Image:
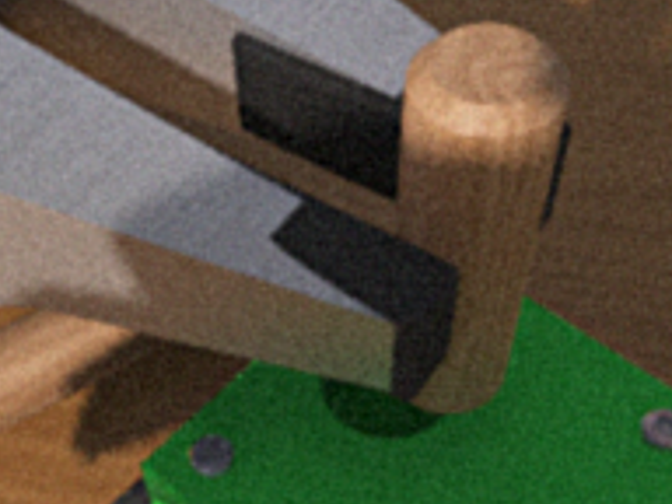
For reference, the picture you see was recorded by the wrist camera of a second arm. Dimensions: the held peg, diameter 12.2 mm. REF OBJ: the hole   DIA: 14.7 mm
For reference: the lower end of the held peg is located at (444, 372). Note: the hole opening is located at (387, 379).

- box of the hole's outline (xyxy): [319, 323, 457, 438]
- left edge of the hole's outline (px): (320, 371)
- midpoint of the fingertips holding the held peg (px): (492, 264)
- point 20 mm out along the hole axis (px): (395, 260)
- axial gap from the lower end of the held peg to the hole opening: 1.0 mm
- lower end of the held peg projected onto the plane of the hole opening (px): (444, 377)
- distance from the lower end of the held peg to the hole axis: 6.0 mm
